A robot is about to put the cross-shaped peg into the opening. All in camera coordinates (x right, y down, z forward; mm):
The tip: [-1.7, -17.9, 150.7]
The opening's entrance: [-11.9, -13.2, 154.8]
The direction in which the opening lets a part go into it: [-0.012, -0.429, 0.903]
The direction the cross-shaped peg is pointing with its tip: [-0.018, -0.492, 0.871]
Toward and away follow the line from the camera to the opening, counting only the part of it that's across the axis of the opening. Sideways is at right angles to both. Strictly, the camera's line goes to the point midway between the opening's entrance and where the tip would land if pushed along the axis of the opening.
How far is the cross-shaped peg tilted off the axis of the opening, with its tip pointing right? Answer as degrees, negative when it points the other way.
-1
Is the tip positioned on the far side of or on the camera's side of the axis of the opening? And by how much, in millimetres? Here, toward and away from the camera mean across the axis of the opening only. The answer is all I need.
Camera's side, 7 mm
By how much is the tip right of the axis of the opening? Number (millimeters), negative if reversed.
10
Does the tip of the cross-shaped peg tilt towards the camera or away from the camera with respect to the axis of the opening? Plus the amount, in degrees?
Towards, 4°
